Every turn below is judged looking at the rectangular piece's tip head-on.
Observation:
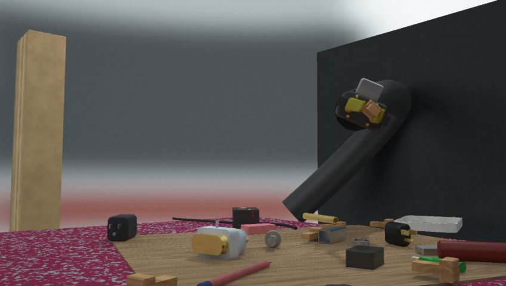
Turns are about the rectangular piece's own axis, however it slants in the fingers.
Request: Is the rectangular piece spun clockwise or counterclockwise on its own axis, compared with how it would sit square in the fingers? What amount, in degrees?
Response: Clockwise, 18°
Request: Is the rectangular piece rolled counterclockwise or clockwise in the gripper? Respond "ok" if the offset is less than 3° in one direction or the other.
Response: Clockwise
